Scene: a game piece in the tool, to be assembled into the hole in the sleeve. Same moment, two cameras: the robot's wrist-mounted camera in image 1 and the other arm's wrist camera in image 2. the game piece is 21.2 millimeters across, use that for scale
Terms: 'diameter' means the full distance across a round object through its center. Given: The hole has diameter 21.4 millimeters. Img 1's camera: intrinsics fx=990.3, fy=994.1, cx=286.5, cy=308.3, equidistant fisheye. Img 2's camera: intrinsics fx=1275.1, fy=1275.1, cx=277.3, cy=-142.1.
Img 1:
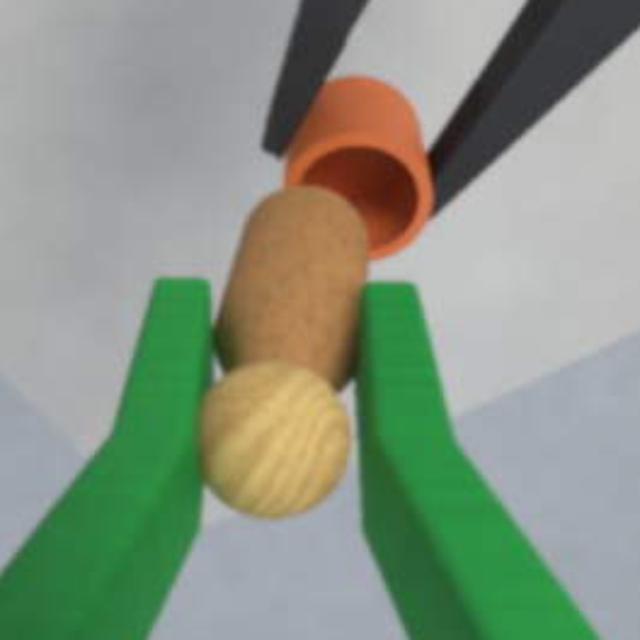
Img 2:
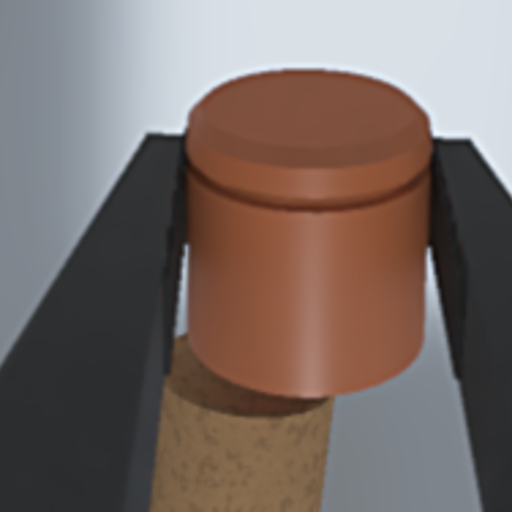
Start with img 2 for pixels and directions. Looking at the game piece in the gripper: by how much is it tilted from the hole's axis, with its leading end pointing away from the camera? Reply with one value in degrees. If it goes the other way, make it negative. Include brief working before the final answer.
Leading end at (246, 366)
10 mm back along its center line: (236, 448)
If it were straight, that would be at (245, 443)
The difference has a component of 5.3 px closer to the camera
At about 5.4 px/mm, that's 5.3 / 5.4 = 1.0 mm
Its rear end leans asin(1.0 / 10) = 6° that way, so its leading end points farther from the camera
Final answer: +6
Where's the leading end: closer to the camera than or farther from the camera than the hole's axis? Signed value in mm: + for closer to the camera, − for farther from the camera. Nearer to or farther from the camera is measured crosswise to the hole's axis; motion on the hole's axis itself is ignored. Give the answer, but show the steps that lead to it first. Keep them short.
Img 2: leading end at (246, 366), hole at (305, 326)
Img 1: leading end at (305, 243), hole at (357, 200)
Let g be the gap along the axis, d the offset away from img 2's camera, and s the offset to the right in img 2
s ≈ -6.7 mm
In img 2 it looks 4.4 mm out along the axis: 0.86 g - 0.51 d - 0.01 s = 4.4
In img 1 it looks 6.6 mm out along the axis: 0.51 g + 0.75 d + 0.42 s = 6.6
Solving: g = 8.9 mm, d = 6.5 mm
Final answer: -6.5
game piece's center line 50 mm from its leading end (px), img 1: (275, 416)
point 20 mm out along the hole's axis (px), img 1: (360, 266)
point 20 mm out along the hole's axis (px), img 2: (303, 490)
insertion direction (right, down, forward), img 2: [0.01, -0.98, -0.18]
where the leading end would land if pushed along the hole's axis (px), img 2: (246, 295)
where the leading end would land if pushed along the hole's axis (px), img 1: (306, 215)
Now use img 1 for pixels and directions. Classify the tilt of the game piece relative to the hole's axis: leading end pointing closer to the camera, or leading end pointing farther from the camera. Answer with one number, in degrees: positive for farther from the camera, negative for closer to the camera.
+8
